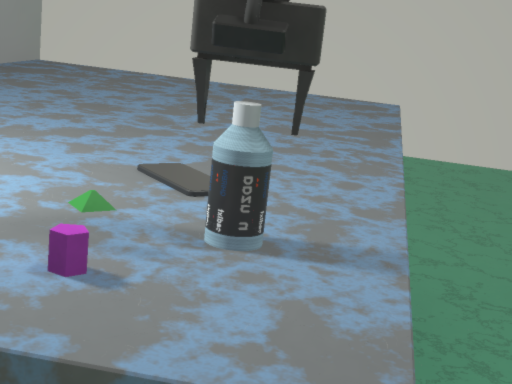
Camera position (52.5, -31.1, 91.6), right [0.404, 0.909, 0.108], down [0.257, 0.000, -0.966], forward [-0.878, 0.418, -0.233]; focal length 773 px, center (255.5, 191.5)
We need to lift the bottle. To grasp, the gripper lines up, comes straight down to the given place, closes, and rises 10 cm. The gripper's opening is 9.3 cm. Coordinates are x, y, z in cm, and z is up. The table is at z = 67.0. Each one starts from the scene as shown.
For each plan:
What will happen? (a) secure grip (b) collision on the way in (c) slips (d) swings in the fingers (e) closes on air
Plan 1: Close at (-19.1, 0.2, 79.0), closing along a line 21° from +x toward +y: a
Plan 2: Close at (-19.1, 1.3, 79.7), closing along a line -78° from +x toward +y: a
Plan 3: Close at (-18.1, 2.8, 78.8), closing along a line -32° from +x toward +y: c
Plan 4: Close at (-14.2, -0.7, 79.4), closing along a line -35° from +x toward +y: b
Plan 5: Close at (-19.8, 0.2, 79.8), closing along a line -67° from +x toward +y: a
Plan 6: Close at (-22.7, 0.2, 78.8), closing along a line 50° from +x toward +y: c
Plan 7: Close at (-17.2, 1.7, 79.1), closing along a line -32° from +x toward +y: c
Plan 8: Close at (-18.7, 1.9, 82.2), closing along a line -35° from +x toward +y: e
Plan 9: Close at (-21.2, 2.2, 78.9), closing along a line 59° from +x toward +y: c
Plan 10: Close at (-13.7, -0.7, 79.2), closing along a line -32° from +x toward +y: b
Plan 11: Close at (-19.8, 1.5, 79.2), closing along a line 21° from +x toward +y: a
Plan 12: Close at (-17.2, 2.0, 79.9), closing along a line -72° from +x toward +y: e
